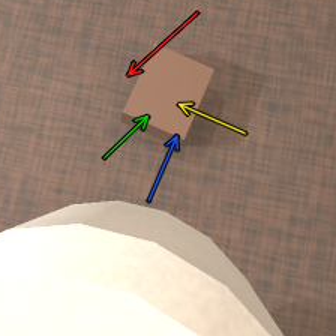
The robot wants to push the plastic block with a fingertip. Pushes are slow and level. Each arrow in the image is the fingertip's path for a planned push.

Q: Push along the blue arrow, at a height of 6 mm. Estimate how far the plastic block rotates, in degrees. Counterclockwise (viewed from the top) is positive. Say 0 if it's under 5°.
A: 17
